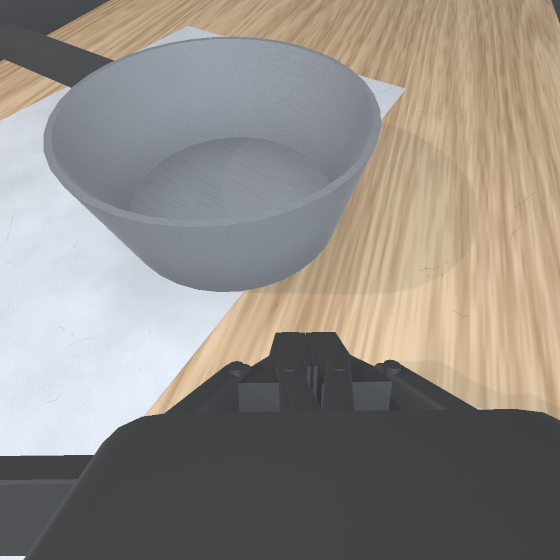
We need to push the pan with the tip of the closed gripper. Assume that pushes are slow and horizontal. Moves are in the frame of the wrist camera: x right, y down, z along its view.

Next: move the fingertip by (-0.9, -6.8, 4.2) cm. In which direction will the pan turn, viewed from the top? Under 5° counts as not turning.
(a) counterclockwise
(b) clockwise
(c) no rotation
a
